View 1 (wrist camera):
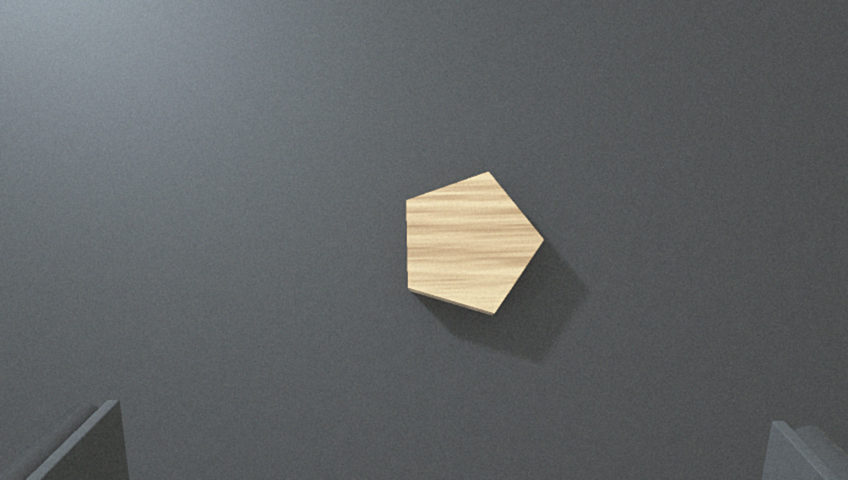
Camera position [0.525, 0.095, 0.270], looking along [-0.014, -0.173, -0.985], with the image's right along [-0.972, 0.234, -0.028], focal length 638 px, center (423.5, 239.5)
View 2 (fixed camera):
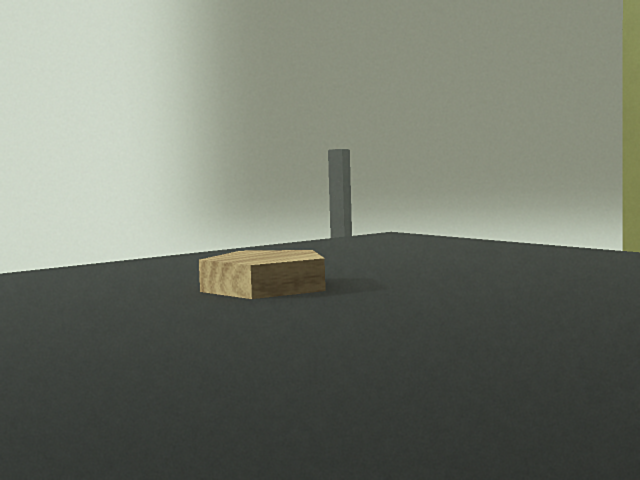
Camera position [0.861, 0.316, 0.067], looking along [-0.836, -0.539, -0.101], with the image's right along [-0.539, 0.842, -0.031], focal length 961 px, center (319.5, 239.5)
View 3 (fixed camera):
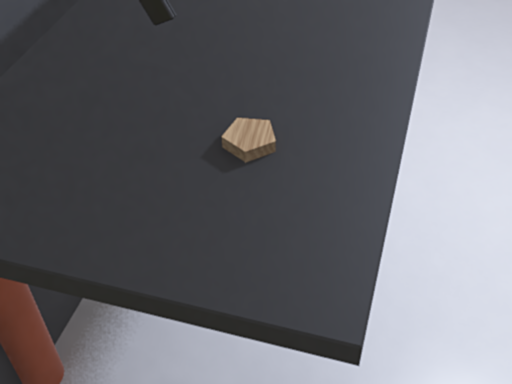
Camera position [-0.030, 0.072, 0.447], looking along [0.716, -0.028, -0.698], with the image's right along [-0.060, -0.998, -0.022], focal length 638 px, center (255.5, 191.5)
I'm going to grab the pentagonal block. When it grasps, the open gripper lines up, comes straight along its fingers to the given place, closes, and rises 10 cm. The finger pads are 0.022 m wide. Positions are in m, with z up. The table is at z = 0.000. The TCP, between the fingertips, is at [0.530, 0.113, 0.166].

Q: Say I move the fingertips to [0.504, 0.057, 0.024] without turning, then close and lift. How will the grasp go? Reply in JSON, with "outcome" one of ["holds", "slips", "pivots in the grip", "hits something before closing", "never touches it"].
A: {"outcome": "never touches it"}

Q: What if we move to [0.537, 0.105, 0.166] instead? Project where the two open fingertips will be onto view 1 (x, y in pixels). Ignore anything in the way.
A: [79, 422] and [700, 442]
